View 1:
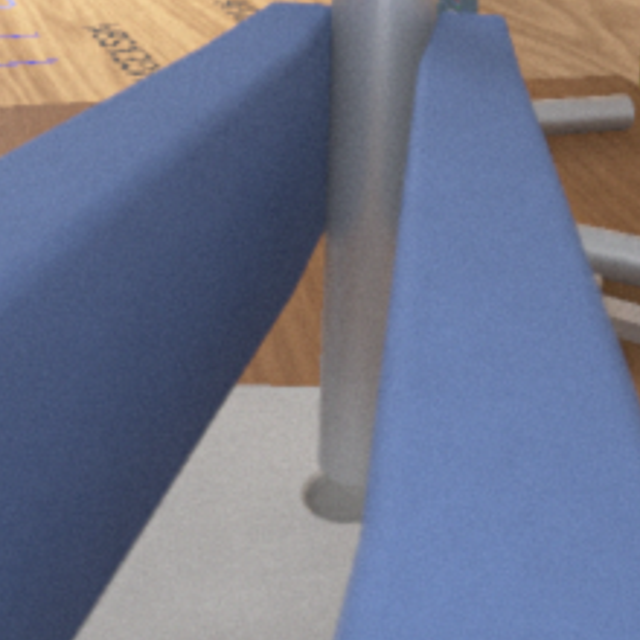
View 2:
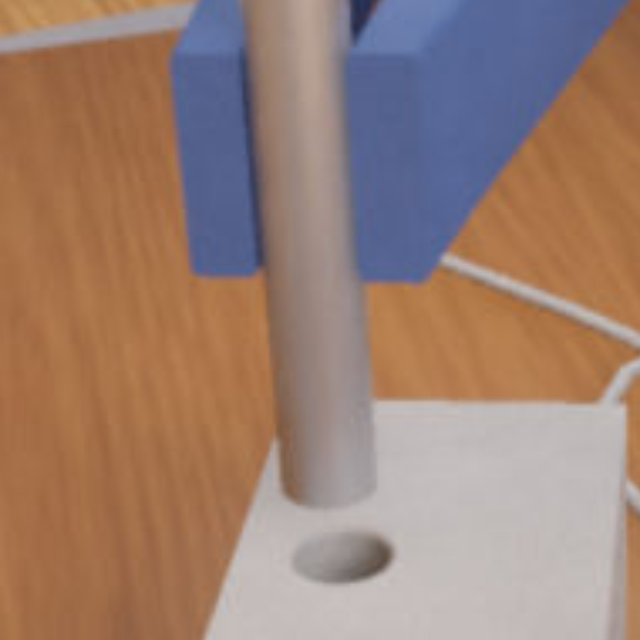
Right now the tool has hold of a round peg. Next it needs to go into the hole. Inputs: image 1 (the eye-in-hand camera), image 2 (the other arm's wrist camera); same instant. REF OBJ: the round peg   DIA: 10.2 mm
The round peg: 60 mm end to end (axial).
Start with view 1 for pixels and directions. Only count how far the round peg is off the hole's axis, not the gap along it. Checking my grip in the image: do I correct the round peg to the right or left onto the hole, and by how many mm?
Left, 1.2 mm

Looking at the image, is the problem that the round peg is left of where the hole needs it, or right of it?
It's right of it.

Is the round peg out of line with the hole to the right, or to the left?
right

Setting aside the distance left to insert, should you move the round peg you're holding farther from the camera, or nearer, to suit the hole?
Farther

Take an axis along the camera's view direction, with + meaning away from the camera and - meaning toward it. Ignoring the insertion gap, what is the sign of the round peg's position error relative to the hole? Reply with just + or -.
-
